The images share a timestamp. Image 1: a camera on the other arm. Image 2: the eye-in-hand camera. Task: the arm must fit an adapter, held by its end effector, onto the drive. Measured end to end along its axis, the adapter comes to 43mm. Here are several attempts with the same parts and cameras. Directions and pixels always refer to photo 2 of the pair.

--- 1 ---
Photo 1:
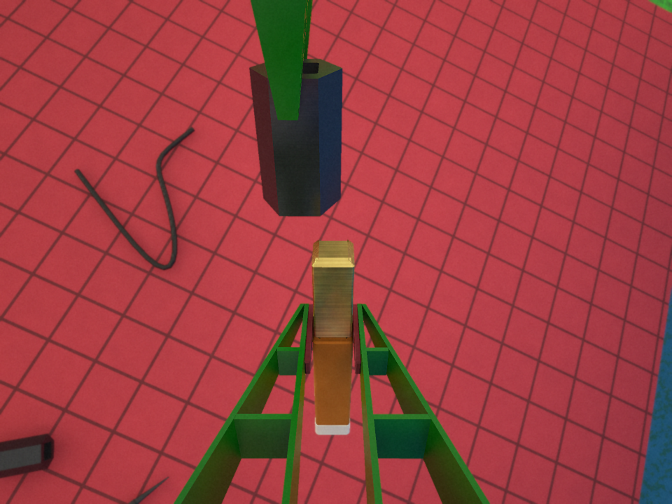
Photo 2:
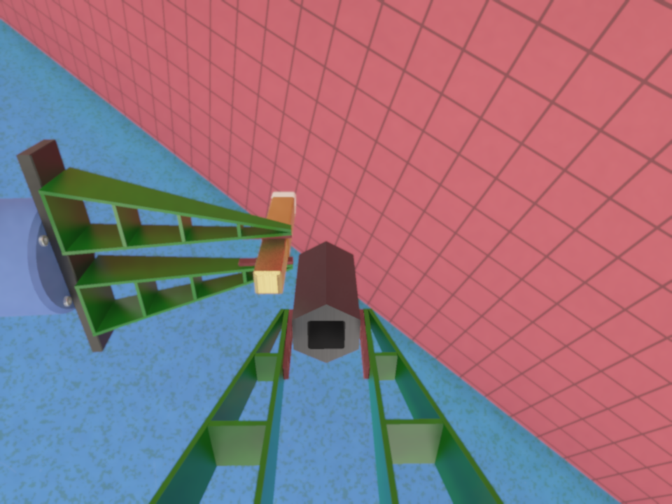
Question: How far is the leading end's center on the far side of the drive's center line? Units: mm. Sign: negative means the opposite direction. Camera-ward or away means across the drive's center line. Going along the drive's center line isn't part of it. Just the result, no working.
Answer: -14.2
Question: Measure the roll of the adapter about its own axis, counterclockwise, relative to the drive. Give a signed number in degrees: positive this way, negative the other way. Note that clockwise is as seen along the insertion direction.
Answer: 0
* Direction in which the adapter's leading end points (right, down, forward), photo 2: [-0.02, -0.52, 0.86]
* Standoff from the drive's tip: 2.1 mm

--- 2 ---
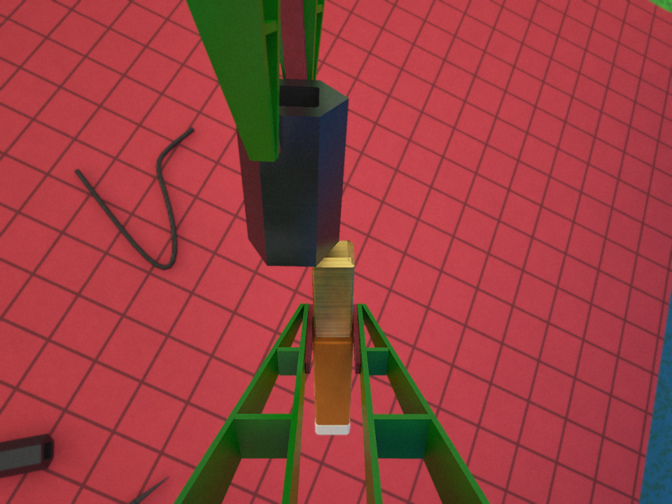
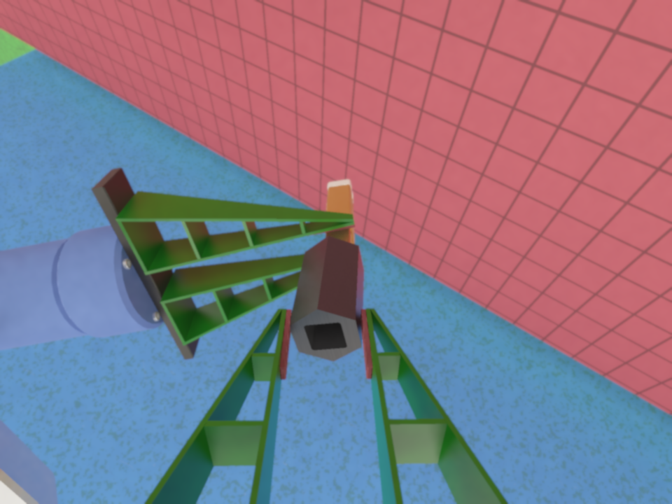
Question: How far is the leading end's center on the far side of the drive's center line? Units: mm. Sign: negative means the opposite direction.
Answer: -11.6
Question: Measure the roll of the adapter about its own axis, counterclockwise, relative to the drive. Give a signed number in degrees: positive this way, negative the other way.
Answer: 1
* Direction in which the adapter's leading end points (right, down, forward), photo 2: [0.07, -0.60, 0.80]
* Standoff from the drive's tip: 2.8 mm

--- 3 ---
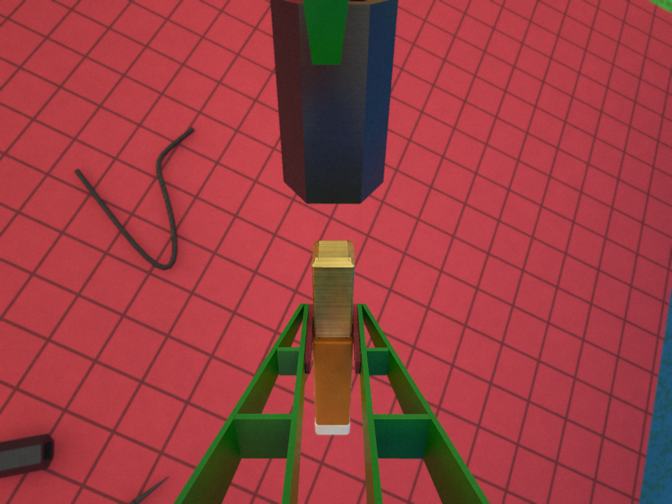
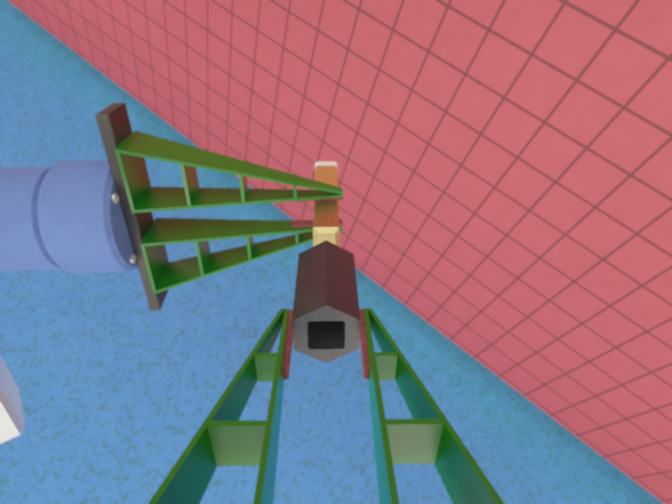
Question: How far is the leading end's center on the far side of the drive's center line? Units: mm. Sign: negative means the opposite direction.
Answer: 0.0
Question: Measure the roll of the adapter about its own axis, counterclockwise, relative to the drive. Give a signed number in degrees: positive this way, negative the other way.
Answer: 0
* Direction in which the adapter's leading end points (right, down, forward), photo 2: [-0.02, -0.53, 0.85]
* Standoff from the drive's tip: 22.2 mm

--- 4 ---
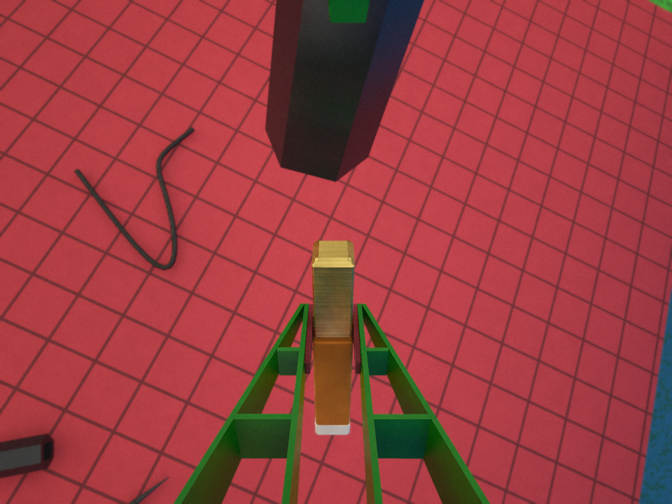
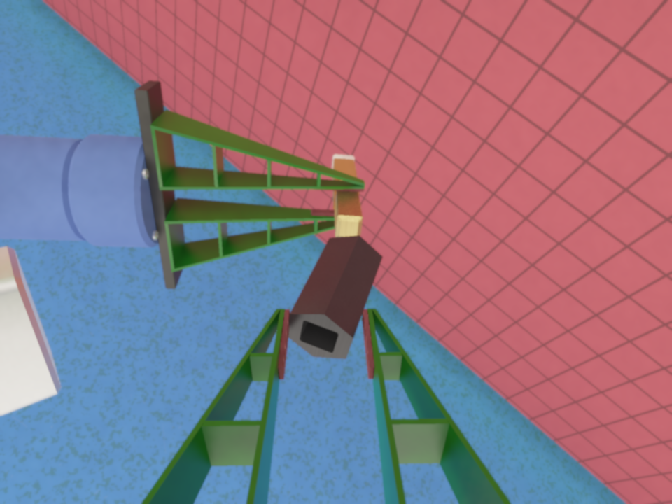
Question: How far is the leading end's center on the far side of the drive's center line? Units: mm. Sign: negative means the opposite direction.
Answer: -4.3
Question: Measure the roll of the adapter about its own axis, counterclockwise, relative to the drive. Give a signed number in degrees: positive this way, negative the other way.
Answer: -7
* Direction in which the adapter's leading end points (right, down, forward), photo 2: [0.31, -0.64, 0.71]
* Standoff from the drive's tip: 33.2 mm

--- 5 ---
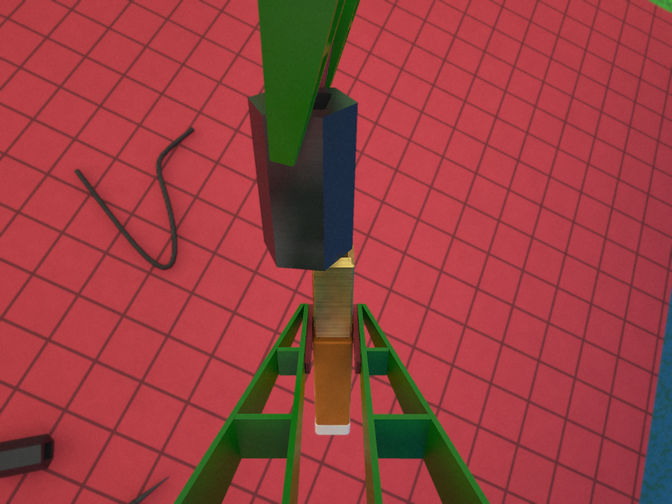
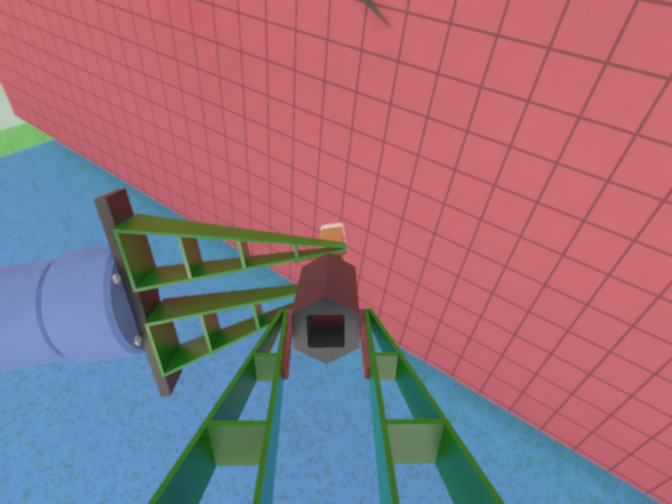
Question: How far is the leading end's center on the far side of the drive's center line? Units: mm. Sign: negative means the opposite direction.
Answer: -7.6
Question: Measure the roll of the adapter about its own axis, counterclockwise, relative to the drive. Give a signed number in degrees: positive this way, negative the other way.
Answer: -7
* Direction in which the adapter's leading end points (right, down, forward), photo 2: [0.01, -0.34, 0.94]
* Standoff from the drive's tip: 0.8 mm
